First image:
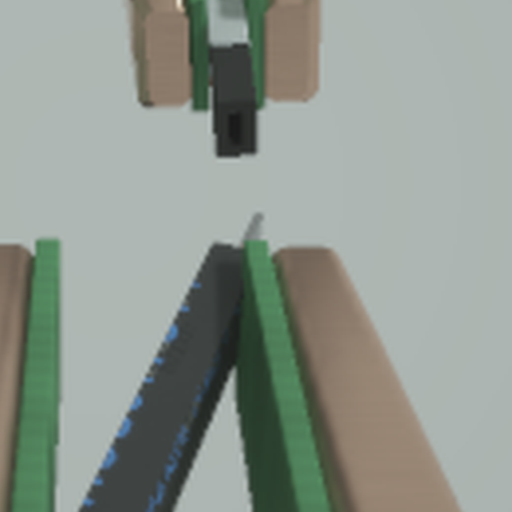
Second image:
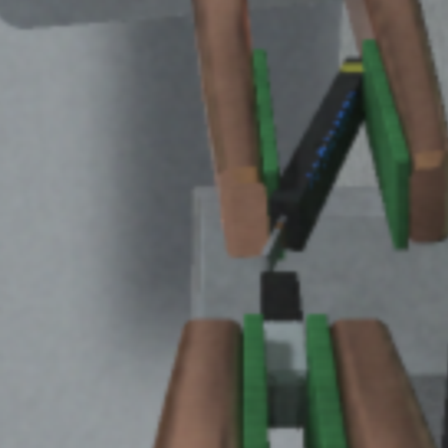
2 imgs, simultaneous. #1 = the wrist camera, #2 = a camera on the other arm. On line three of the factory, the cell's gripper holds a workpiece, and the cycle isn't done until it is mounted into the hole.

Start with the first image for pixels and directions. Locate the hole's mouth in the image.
(235, 129)
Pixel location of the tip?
(257, 228)
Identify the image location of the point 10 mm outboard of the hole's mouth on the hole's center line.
(241, 185)
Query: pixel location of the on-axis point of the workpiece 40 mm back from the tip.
(140, 485)
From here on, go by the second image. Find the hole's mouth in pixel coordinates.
(278, 298)
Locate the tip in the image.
(265, 266)
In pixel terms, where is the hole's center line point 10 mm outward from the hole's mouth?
(276, 263)
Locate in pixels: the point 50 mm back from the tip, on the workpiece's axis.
(345, 107)
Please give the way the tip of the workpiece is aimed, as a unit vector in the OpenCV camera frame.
[-0.30, 0.55, -0.78]
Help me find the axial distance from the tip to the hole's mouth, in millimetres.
14.1 mm
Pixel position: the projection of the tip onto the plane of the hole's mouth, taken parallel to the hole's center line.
(267, 315)
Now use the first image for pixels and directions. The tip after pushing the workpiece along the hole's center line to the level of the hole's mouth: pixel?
(248, 146)
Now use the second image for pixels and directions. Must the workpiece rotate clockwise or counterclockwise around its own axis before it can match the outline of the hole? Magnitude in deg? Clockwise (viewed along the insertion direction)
Unclear from this view: somewhere between 1° clockwise and 28° counterclockwise. A closer look or another angle would help.
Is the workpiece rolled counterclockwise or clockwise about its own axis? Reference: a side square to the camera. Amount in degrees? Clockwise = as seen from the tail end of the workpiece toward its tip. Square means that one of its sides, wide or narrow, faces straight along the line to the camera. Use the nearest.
Unclear from this view: probably between 40° clockwise and 11° clockwise. I'd look again from closer, or from another side.
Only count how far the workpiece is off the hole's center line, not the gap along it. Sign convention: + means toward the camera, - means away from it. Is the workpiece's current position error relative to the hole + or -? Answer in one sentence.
The error is -.
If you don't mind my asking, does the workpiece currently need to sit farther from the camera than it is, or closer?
closer
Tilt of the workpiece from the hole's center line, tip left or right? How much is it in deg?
Left, 18°
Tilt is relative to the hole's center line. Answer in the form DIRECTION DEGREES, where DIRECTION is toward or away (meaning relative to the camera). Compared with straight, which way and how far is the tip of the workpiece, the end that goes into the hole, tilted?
away 8
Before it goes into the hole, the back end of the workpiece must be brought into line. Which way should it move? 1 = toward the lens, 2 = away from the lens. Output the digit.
2
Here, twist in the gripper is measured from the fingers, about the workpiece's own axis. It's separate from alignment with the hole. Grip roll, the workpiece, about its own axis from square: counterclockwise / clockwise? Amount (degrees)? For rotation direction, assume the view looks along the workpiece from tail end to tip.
Can't tell exactly from this view: probably between 13° clockwise and 17° counterclockwise. A closer look or another angle would help.
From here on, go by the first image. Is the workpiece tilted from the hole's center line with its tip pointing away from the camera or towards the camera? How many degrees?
Away, 11°
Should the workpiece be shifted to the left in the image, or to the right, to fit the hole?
It should be shifted to the left.
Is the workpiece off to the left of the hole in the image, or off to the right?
It's off to the right.
